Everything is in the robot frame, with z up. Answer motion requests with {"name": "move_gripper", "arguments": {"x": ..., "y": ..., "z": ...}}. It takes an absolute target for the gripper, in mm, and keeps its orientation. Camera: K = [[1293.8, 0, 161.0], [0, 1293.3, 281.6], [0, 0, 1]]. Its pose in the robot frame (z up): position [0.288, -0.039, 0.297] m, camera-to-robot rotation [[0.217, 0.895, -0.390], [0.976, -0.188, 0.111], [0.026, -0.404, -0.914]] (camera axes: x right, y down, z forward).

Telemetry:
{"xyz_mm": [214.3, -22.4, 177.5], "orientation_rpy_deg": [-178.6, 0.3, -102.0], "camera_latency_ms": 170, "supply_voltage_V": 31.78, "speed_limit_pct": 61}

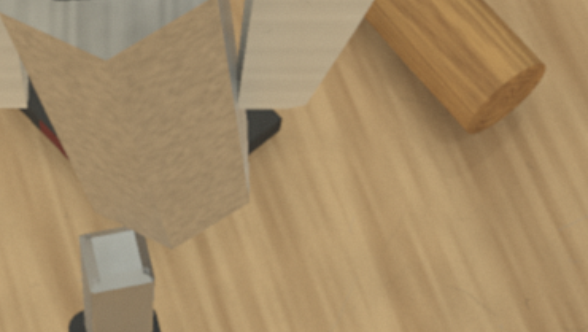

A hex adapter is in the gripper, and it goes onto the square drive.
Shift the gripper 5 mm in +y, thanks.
{"name": "move_gripper", "arguments": {"x": 214.3, "y": -17.4, "z": 177.5}}
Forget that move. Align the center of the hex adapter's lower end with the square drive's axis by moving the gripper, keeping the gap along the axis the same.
{"name": "move_gripper", "arguments": {"x": 211.1, "y": -28.7, "z": 177.5}}
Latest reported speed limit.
61%
